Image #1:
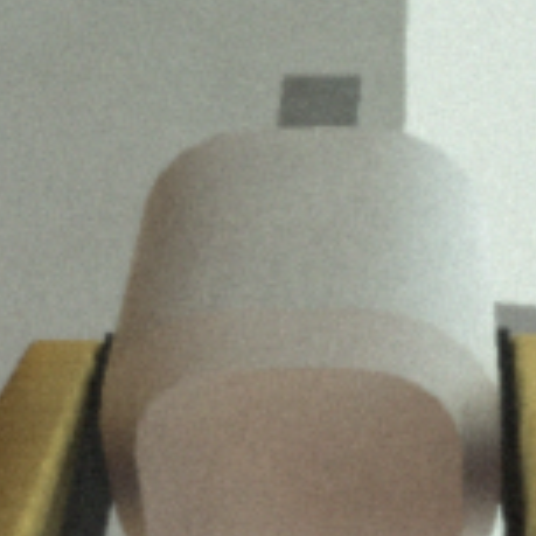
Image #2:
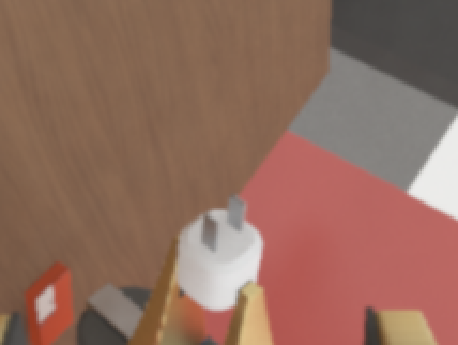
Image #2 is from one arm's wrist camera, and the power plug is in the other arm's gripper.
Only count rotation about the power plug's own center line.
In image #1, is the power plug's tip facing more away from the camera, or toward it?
Away
